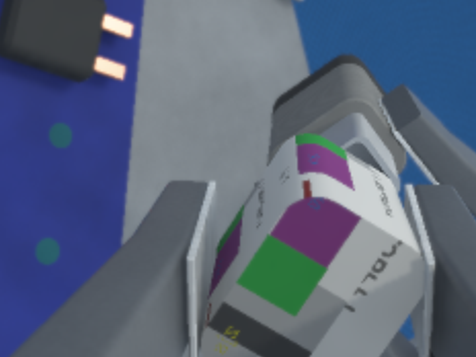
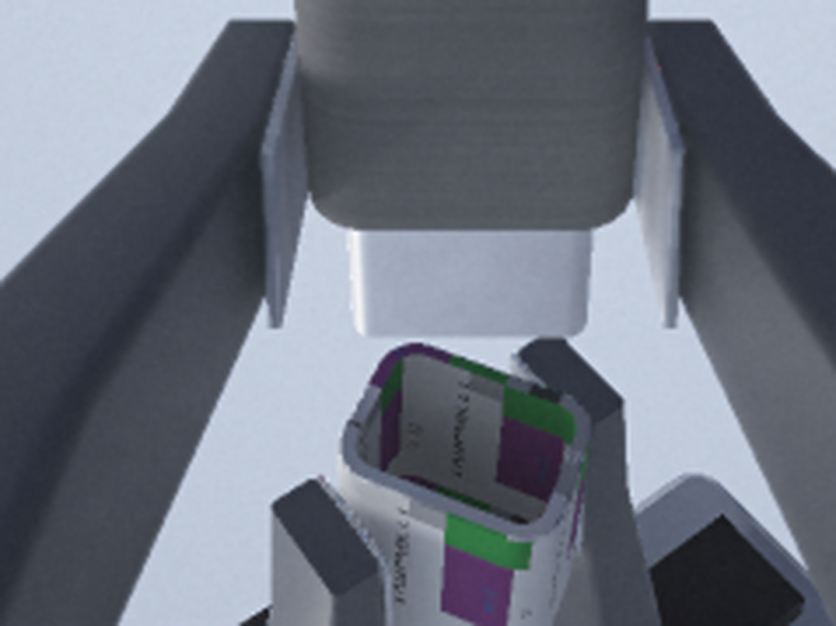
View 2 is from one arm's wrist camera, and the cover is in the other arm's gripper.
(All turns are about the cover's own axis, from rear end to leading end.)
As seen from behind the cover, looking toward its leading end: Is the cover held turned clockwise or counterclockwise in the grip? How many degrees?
32° clockwise
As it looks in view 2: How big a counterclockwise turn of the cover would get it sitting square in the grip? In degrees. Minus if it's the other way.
-32
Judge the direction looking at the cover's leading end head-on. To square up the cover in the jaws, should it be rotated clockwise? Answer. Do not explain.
Yes
